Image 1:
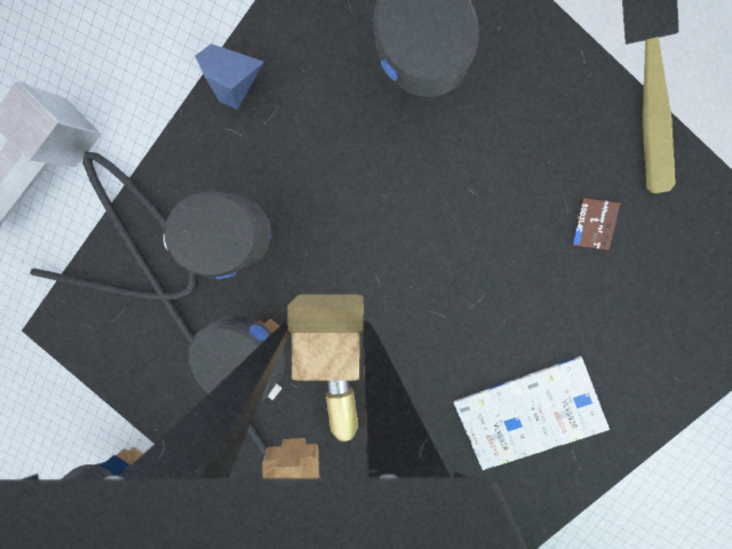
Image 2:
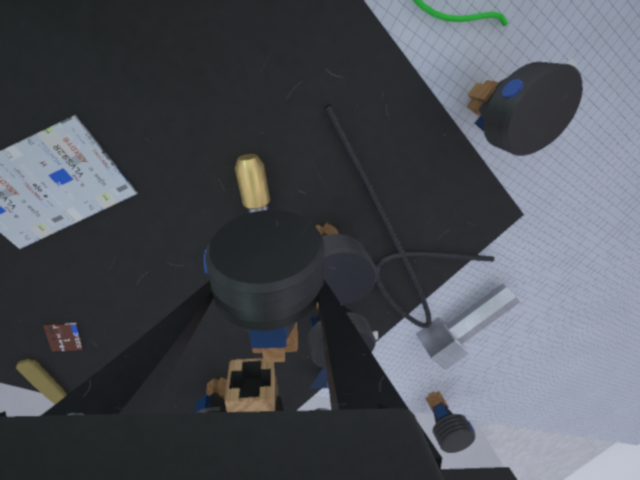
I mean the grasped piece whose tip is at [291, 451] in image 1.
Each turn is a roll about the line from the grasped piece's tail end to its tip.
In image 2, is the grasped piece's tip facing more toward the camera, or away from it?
away
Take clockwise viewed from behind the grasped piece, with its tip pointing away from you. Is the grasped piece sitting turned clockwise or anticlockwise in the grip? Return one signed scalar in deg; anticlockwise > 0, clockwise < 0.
0.0
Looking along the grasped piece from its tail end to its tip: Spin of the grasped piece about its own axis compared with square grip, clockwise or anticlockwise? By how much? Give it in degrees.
0.0°
